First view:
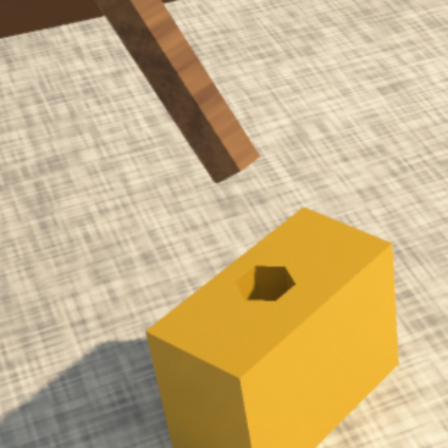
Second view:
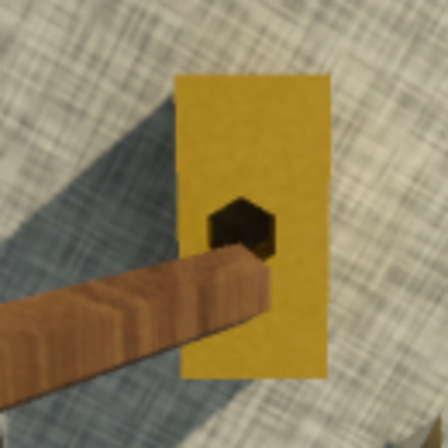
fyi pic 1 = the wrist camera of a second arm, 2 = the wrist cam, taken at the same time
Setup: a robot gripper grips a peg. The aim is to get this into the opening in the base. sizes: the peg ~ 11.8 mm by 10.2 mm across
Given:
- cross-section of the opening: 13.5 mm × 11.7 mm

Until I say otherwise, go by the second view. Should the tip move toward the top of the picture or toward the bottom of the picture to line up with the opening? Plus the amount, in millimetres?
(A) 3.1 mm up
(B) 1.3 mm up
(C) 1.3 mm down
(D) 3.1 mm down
A
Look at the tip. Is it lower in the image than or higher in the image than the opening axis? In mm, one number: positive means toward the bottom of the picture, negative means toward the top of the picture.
3.1
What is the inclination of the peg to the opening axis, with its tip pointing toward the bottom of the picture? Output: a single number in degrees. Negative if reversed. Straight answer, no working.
-2
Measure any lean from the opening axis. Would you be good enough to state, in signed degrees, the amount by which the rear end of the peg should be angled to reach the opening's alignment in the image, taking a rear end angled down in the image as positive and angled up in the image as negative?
-2°
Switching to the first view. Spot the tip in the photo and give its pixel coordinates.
[236, 168]
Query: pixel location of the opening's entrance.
[265, 283]
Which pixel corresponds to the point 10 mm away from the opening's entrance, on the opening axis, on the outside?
[260, 247]
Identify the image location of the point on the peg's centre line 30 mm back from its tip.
[151, 37]
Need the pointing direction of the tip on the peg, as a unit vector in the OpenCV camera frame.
[0.48, 0.82, 0.32]
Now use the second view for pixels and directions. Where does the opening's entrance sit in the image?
[241, 235]
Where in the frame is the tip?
[239, 284]
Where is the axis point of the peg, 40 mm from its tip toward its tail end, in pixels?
[38, 347]
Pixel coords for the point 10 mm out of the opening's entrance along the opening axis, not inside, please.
[241, 243]
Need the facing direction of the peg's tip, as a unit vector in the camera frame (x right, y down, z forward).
[0.56, -0.25, 0.79]
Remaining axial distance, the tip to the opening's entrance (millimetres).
32.0 mm
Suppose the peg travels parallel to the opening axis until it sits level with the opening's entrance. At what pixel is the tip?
[240, 253]
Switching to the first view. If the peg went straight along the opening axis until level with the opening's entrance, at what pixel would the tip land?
[255, 290]
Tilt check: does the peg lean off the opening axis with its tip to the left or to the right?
right
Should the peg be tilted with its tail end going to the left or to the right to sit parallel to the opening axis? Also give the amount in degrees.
right, 24°
